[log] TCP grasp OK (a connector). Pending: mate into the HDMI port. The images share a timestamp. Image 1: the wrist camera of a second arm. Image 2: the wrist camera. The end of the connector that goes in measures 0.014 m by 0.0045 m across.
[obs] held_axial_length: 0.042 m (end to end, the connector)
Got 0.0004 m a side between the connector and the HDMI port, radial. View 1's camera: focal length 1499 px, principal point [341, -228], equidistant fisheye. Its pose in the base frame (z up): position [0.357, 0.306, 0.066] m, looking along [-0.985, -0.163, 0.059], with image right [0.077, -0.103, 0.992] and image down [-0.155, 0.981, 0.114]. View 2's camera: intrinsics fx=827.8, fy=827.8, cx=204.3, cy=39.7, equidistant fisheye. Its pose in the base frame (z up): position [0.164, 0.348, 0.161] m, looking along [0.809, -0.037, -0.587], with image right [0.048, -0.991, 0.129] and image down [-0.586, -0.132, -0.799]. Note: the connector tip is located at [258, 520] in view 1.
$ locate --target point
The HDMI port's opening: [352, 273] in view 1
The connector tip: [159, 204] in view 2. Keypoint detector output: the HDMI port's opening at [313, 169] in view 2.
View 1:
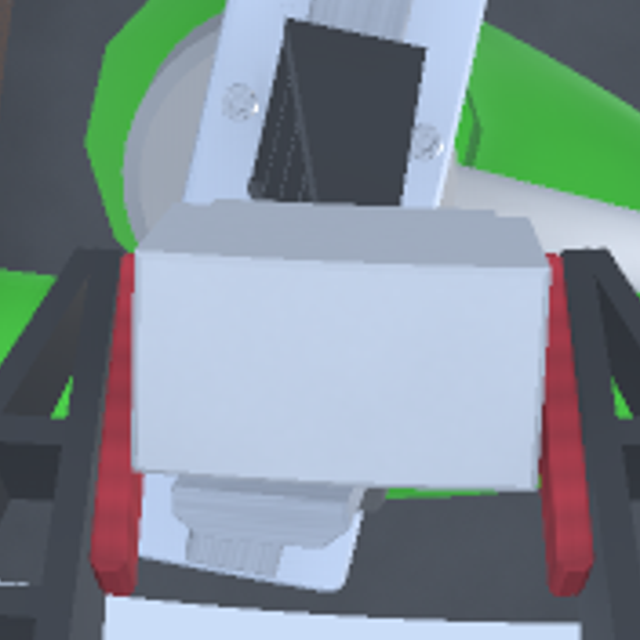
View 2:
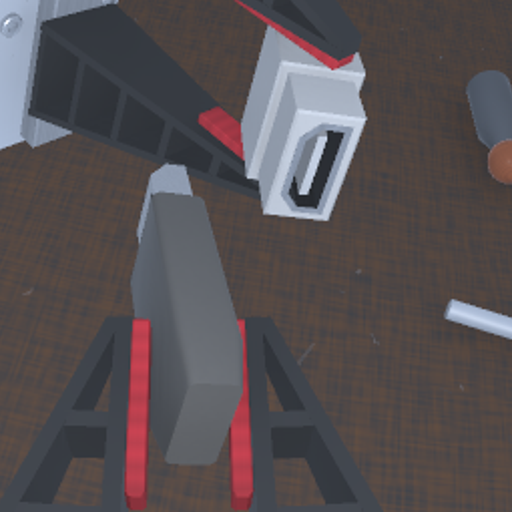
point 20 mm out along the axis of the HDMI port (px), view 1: [359, 219]
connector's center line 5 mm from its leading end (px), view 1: [273, 493]
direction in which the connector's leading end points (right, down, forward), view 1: [-0.19, -0.01, -0.98]
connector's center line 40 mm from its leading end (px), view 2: [200, 413]
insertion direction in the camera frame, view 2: [-0.03, -0.50, 0.86]
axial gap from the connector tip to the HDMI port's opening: 4.4 mm
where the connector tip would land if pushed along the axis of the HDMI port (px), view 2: [159, 184]
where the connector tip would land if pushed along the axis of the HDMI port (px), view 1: [253, 542]

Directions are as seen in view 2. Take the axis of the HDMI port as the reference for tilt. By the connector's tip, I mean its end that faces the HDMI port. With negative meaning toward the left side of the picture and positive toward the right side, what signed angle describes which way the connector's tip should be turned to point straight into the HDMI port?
+7°

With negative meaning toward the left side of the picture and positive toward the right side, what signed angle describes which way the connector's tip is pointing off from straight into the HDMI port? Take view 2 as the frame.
-7°

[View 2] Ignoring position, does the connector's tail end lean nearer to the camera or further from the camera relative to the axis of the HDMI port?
nearer

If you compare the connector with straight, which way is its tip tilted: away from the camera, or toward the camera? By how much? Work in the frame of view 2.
Away from the camera, 7 degrees

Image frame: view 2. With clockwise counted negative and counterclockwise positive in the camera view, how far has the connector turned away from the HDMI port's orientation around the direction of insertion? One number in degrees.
-3°
